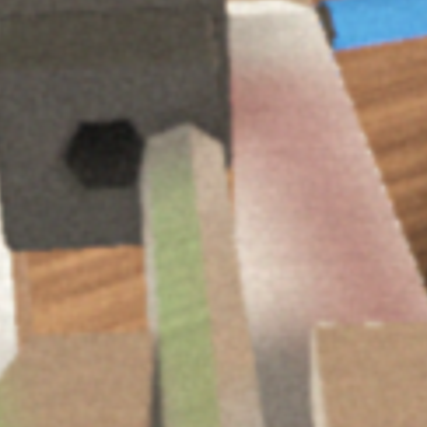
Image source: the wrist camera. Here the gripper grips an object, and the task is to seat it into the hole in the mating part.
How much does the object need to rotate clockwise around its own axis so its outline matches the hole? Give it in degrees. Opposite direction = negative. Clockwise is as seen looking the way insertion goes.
+18

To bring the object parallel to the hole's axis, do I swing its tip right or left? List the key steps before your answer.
Tip at [181, 156]
20 mm back along its center line: [198, 333]
If it were straight, that would be at [186, 323]
The difference has a component of 12.4 px right
At about 14.59 px/mm, that's 12.4 / 14.59 = 0.8 mm
Its tail end leans asin(0.8 / 20) = 2° that way, so its tip points left
So: right

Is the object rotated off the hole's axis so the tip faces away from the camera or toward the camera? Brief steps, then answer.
If it were straight, the object would be seen about 34° from end-on
It's seen about 37° from end-on
Its tail end leans 37 - 34 = 3° away from the camera, so its tip points toward the camera
So: toward

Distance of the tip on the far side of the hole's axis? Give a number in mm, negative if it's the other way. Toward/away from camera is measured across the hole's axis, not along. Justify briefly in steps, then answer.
Tip at [181, 156], hole at [106, 160]
Gap along the axis ≈ 0.3 mm
Pushed straight in, it lands at [181, 154]
Its miss has a component of 6.9 px toward the camera
Scale that way ≈ 10.17 px/mm
Offset = 6.9 / 10.17 = 0.7 mm
So: -0.7
